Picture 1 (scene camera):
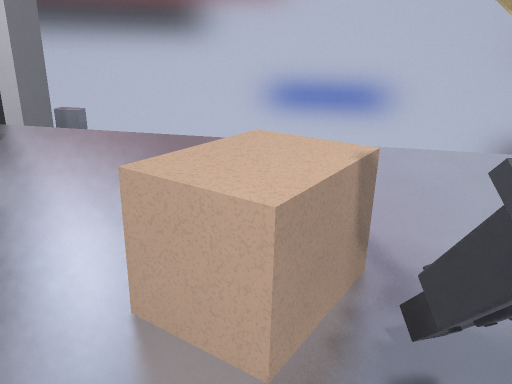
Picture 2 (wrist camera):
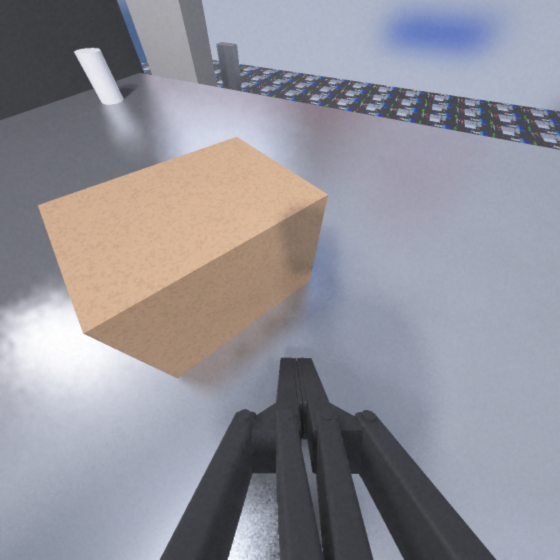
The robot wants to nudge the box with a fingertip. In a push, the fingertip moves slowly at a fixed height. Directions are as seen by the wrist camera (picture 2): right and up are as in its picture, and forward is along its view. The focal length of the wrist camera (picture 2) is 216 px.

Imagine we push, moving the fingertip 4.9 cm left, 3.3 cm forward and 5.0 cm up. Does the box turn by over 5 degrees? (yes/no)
no

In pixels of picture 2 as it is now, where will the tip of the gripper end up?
(225, 284)

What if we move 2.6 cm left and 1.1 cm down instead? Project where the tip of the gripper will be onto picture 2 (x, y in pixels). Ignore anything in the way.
(250, 390)
